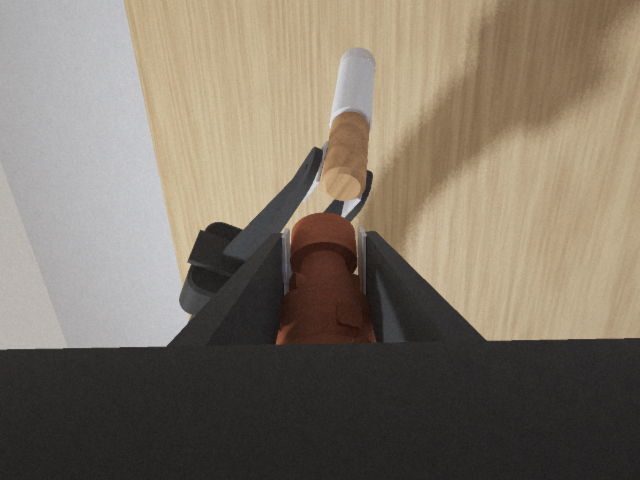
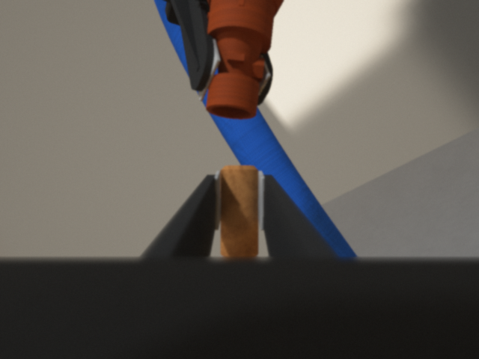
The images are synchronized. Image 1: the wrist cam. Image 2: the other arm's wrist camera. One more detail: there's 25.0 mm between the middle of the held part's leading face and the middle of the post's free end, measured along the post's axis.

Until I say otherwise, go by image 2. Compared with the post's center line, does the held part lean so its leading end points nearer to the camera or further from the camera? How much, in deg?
Nearer, 3°
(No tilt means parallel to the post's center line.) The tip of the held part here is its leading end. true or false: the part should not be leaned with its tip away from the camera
false
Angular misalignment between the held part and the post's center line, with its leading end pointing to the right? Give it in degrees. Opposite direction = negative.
-6
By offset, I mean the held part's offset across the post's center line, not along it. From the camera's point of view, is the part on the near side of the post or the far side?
The near side.
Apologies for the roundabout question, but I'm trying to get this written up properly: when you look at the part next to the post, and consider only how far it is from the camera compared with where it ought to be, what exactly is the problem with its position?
It's too close to the camera
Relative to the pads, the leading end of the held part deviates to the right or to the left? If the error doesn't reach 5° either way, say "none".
none
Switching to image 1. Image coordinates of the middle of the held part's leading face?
(323, 234)
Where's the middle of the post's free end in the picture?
(343, 187)
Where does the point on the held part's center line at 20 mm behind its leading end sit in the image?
(323, 277)
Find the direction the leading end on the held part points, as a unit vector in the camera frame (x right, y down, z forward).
[-0.01, -0.74, 0.67]
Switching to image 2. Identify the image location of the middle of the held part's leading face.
(231, 112)
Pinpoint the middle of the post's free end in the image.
(239, 165)
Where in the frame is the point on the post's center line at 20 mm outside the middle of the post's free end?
(239, 124)
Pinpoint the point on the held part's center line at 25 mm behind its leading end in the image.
(236, 61)
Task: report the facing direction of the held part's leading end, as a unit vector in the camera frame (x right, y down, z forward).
[-0.11, 0.99, -0.06]
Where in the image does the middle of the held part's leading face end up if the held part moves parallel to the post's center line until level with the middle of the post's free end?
(231, 165)
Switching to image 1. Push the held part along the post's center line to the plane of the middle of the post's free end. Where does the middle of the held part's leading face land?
(329, 190)
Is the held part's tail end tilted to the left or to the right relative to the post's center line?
Right
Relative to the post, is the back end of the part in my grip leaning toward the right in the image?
Yes
